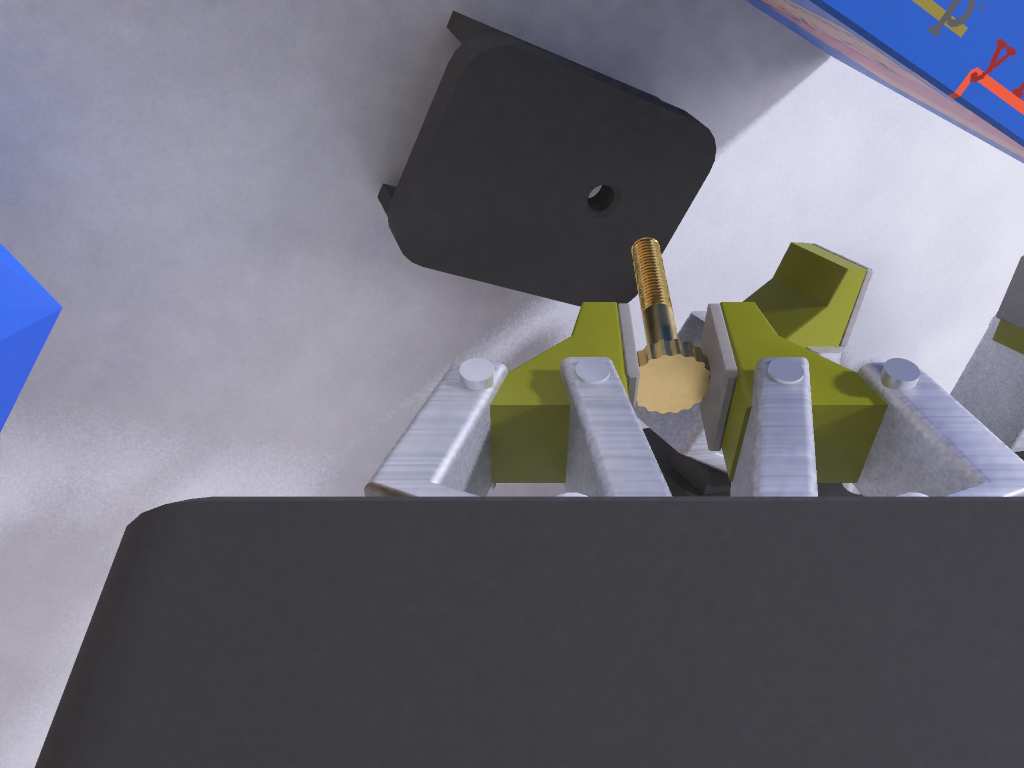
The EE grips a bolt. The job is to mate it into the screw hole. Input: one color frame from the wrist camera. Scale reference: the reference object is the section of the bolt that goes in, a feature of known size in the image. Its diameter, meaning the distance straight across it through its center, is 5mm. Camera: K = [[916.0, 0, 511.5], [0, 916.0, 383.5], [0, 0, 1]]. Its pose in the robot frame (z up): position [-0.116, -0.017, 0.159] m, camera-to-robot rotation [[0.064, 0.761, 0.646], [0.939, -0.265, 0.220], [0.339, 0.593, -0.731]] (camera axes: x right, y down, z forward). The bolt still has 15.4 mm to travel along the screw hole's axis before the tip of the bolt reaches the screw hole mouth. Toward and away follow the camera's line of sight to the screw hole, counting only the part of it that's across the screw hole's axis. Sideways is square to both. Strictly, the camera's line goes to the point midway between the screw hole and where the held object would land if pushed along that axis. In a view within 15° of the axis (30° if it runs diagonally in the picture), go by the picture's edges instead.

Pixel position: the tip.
(645, 248)
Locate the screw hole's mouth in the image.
(603, 200)
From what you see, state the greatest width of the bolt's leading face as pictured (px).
28 px
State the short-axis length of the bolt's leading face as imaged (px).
23 px
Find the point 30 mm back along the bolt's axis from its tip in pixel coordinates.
(666, 365)
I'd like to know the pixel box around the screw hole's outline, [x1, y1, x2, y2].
[589, 187, 616, 213]
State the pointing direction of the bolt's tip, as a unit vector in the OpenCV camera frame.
[0.00, -0.69, 0.73]
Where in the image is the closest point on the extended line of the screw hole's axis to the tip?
(640, 240)
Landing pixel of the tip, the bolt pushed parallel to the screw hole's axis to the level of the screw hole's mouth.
(608, 207)
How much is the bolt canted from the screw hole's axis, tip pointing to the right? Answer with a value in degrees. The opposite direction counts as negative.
18
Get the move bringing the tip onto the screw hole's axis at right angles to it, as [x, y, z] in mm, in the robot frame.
[-1.8, -1.1, 0.0]
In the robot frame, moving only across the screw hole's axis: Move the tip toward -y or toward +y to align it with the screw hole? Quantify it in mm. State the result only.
-y, 1.1 mm
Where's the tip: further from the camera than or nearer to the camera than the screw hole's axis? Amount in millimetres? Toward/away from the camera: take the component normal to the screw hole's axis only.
further, 2.0 mm
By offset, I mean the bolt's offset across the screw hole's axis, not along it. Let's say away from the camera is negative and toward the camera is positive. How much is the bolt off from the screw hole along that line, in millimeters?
-2.0 mm
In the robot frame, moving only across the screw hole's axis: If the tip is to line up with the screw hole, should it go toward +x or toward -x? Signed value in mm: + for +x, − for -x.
-1.8
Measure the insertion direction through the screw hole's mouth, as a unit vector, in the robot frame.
[0.00, 0.00, -1.00]
